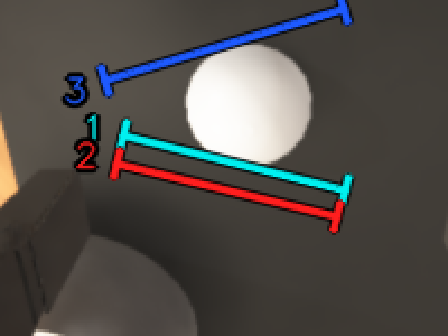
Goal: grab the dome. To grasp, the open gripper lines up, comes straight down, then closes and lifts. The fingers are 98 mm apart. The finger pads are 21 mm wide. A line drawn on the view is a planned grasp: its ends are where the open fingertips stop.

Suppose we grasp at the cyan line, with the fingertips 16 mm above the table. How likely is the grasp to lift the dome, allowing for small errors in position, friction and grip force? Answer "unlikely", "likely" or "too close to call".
unlikely
